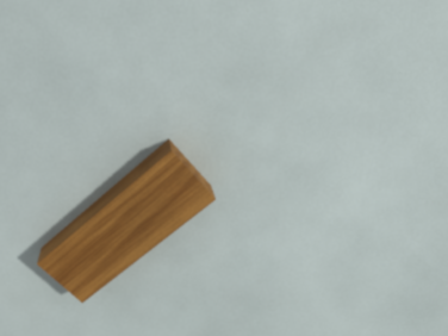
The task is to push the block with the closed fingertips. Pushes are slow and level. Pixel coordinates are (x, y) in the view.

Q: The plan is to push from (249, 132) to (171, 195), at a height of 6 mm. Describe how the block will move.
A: It slides along with almost no turn.
